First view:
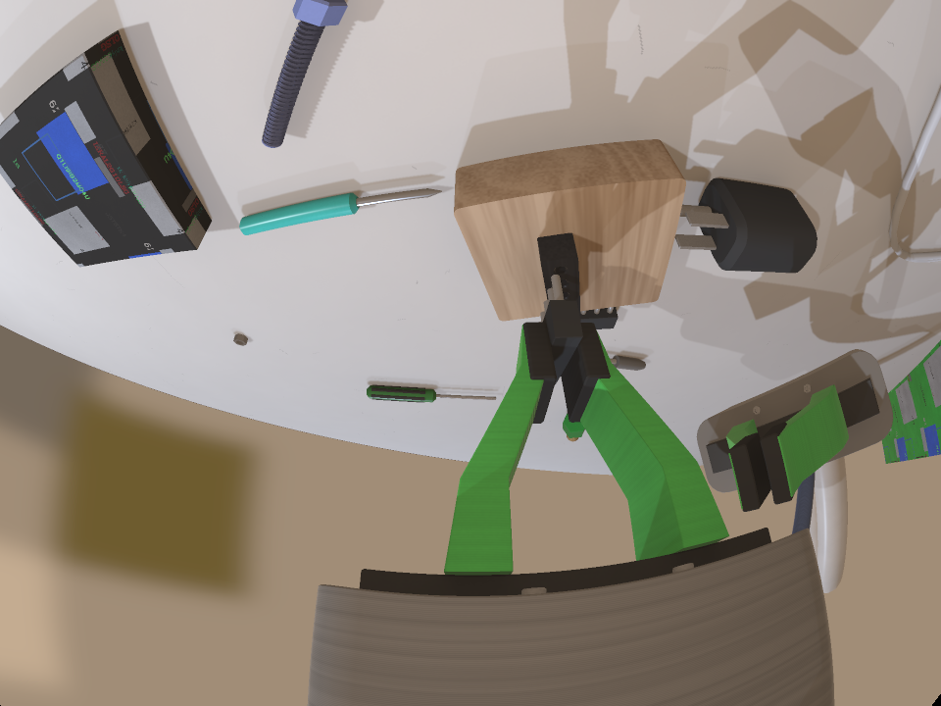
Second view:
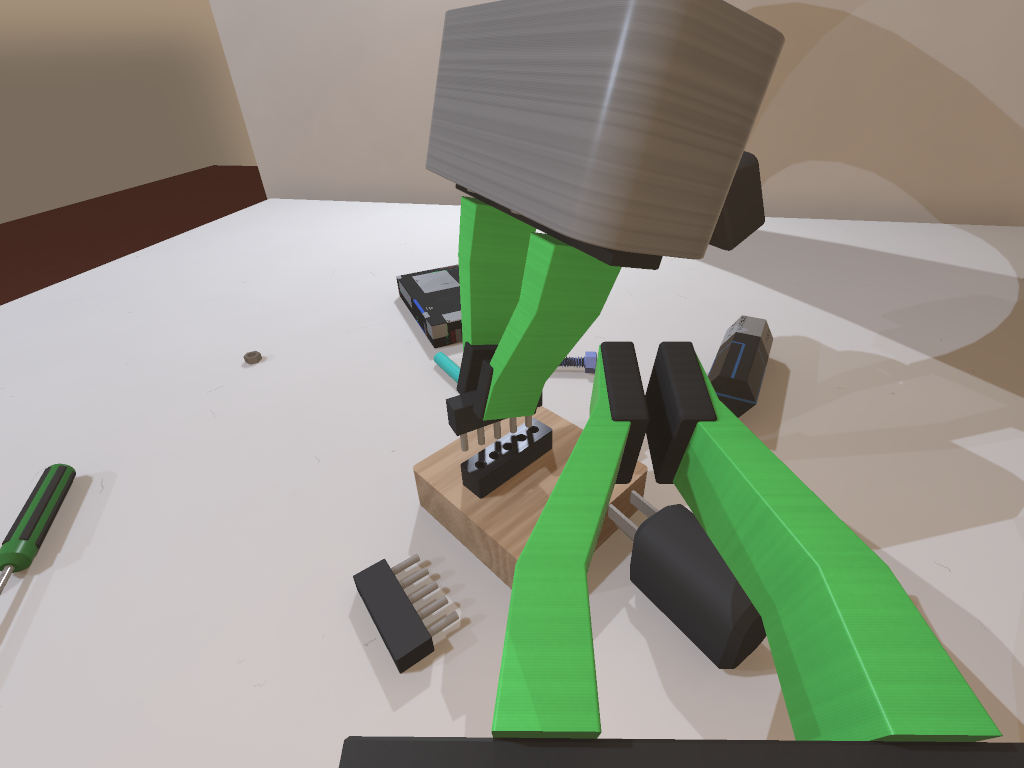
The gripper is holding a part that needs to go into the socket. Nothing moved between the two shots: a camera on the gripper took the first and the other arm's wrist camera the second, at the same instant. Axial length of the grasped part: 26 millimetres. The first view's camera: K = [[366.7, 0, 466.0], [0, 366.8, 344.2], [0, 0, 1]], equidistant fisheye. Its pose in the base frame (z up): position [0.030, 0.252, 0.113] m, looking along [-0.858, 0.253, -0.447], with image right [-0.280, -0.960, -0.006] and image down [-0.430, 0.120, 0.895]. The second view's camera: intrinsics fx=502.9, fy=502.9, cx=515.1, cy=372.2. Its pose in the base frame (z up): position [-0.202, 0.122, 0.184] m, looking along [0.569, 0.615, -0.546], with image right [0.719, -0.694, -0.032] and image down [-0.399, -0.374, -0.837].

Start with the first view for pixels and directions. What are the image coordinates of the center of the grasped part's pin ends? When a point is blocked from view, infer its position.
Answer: (547, 302)
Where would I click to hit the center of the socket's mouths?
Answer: (563, 295)
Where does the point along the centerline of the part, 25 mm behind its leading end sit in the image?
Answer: (555, 361)
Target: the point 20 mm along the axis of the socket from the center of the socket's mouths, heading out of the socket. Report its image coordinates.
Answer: (570, 342)
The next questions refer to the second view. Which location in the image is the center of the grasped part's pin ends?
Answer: (497, 436)
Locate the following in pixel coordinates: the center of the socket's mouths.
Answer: (508, 446)
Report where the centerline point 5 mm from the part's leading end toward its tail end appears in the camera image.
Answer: (497, 428)
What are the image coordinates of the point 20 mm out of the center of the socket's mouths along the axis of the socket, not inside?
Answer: (506, 410)
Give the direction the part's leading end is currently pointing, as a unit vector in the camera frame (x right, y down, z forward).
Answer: [0.02, 0.83, 0.55]
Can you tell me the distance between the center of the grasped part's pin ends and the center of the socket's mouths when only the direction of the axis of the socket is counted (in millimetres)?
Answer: 2 mm
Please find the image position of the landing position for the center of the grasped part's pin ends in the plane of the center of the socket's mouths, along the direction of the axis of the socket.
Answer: (497, 439)
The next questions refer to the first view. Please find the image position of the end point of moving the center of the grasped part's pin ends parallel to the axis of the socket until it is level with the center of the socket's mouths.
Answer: (547, 298)
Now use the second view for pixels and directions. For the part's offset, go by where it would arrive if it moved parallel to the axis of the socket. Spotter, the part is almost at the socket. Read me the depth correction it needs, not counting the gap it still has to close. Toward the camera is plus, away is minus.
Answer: +5 mm
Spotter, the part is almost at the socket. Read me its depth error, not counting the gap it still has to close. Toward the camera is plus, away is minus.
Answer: -5 mm
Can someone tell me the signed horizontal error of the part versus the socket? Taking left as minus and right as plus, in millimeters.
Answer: -4 mm
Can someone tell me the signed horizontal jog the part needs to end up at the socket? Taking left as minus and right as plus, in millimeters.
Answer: +4 mm
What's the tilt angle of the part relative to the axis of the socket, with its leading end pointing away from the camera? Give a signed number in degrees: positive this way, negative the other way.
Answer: 0.6
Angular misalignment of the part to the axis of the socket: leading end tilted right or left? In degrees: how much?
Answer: left, 0.5 deg
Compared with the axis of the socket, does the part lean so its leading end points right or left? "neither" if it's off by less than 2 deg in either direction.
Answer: neither
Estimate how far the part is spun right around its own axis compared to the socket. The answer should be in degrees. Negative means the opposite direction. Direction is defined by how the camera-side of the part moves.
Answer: -15.5
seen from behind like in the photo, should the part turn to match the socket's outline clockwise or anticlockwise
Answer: anticlockwise
